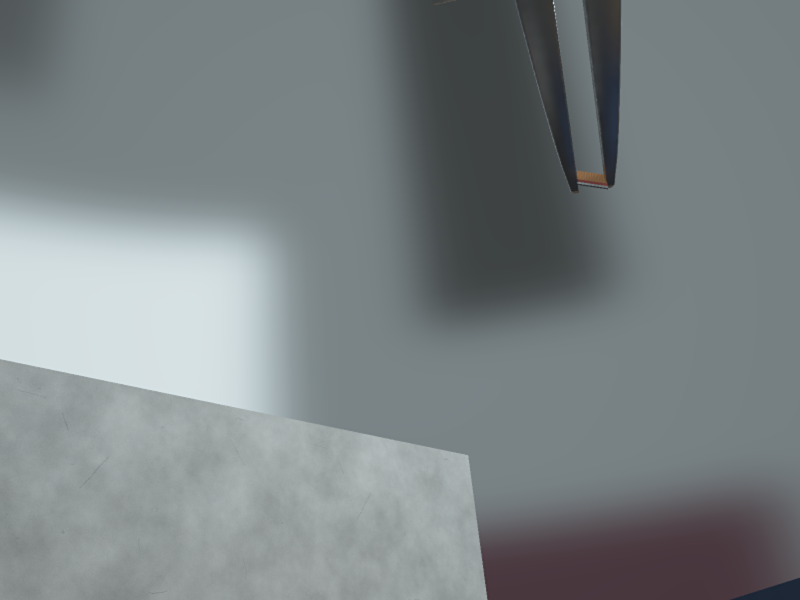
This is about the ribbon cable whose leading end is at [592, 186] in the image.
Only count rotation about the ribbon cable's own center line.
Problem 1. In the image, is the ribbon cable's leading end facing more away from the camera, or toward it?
Toward
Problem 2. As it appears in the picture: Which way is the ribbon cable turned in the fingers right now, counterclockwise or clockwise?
Clockwise
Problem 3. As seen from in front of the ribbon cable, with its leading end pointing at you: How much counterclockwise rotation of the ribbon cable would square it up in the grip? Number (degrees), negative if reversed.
18
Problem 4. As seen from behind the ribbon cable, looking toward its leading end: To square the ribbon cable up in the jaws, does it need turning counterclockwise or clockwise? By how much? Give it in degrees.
Clockwise, 18°
